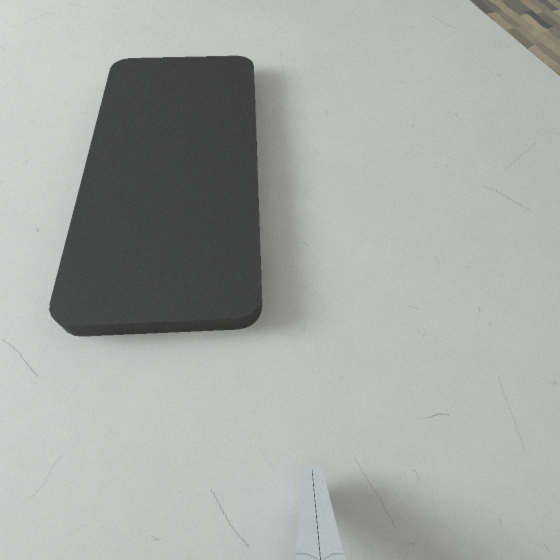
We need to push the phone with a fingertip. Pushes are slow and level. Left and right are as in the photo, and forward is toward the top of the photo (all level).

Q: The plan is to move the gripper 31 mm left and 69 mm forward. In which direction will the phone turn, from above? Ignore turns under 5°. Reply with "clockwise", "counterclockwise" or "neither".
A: neither

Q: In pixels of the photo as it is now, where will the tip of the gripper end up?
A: (220, 275)

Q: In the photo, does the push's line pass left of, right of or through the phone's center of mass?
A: Through it

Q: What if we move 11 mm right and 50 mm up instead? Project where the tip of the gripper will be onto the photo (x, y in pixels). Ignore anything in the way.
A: (385, 452)

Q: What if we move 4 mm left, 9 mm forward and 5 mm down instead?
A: (296, 447)
